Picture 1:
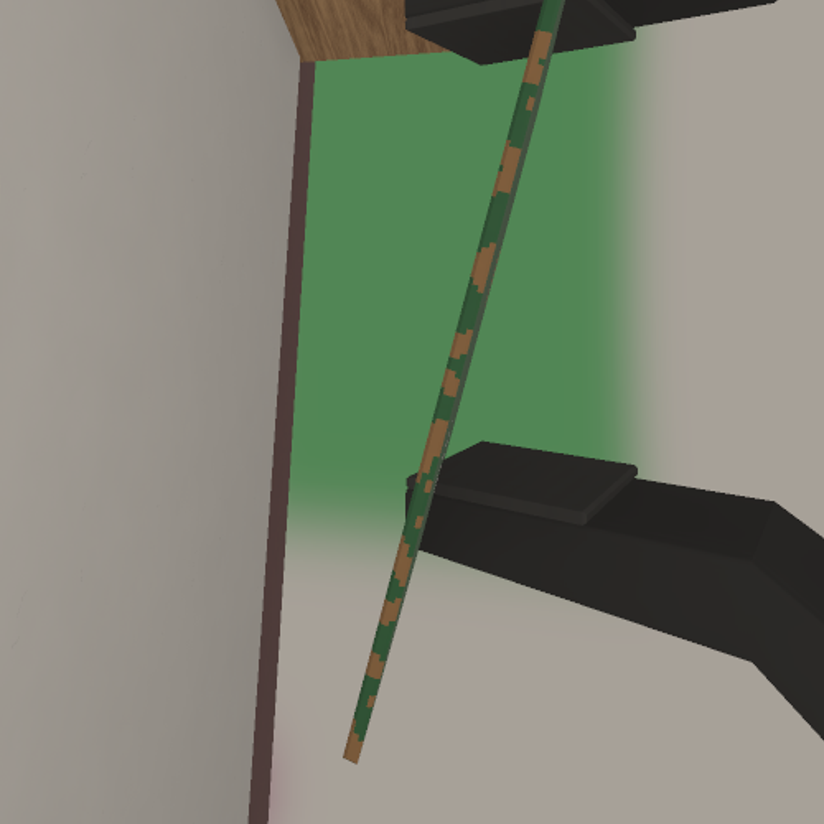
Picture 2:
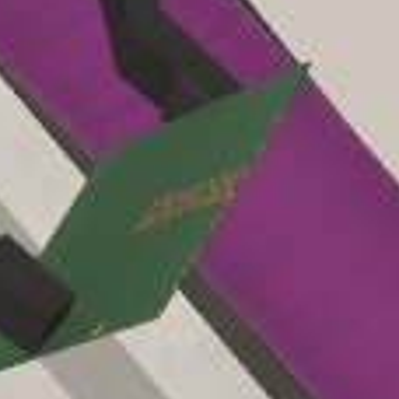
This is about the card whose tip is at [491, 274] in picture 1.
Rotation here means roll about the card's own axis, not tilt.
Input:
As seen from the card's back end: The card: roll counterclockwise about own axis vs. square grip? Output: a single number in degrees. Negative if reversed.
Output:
-14.5
